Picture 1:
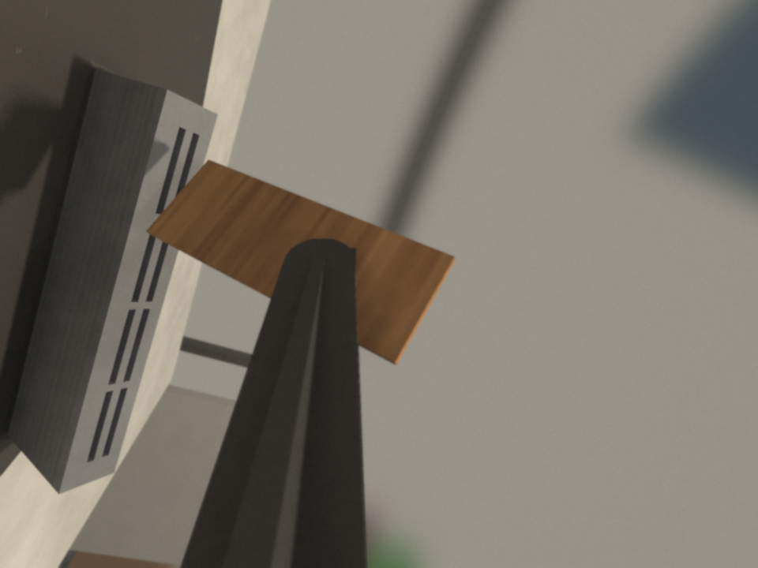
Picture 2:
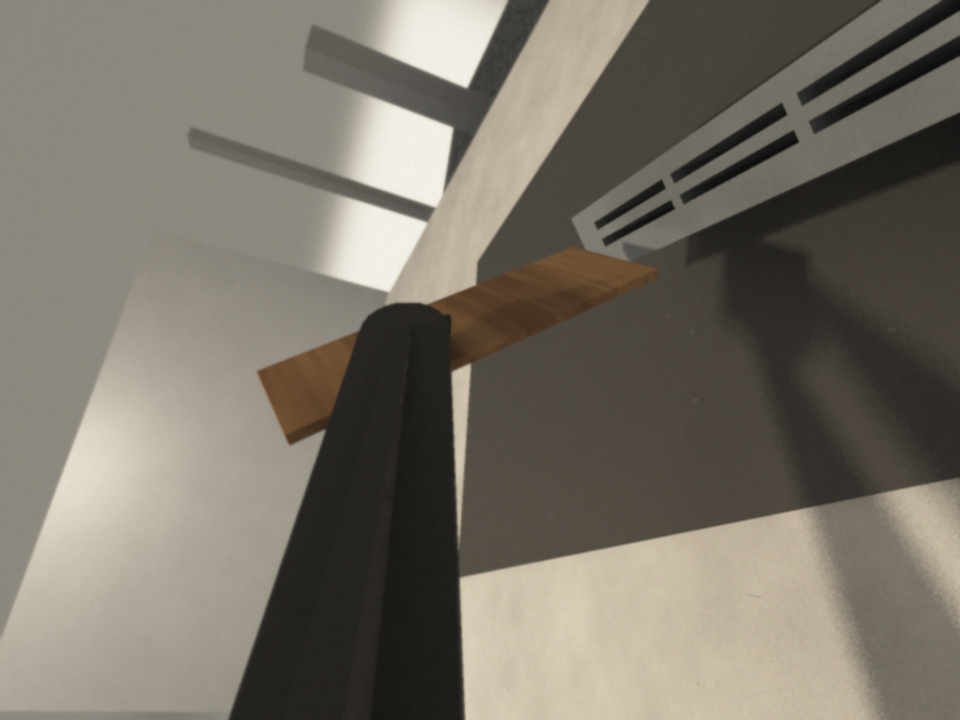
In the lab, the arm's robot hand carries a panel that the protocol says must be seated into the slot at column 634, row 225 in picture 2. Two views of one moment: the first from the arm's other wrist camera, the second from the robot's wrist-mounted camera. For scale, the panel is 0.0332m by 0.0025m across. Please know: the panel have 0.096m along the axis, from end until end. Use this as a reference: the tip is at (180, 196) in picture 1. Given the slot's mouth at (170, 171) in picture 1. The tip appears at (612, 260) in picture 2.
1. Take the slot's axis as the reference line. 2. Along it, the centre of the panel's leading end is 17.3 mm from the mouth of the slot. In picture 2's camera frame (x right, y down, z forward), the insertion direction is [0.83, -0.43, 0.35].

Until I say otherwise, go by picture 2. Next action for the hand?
Swing the panel's tail end 3° down in the image, pivoting on its tip. Turn it 28° counterclockwise, as seen from its tail end. Shift the panel 6 mm up in the image and 6 mm away from the camera. Then guide it straight in.
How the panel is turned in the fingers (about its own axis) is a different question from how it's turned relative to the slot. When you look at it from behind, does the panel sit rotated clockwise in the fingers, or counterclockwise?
counterclockwise
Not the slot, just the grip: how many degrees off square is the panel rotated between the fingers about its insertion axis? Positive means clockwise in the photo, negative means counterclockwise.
-20°
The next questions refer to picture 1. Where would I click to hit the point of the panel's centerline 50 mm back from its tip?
(290, 246)
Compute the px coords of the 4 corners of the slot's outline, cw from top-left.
(179, 126), (186, 129), (162, 214), (155, 213)
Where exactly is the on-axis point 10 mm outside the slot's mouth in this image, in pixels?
(187, 178)
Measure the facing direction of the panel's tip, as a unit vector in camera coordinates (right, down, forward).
[-0.85, -0.39, 0.37]
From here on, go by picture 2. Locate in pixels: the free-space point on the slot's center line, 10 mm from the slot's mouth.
(610, 237)
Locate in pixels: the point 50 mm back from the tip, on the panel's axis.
(459, 325)
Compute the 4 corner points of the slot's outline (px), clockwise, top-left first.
(601, 239), (671, 199), (675, 209), (605, 246)
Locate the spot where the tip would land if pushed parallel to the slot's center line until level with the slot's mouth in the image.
(656, 239)
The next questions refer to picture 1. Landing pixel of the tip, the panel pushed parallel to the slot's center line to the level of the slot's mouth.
(150, 182)
